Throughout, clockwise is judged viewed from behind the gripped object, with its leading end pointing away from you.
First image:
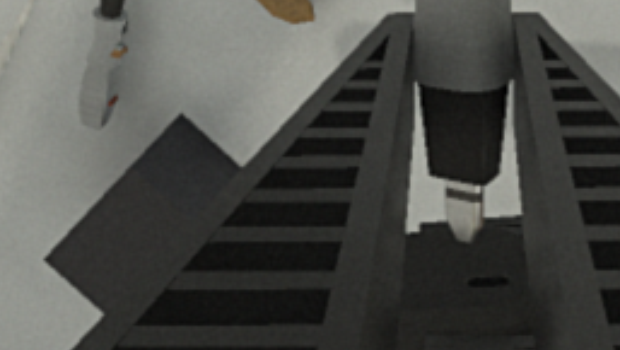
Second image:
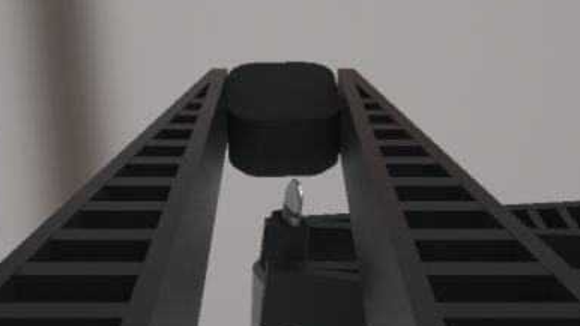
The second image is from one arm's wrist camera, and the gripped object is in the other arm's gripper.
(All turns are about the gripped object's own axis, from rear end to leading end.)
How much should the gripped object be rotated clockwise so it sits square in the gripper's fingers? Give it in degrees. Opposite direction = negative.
-27
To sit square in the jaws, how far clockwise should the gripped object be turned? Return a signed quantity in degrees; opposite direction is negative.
-27
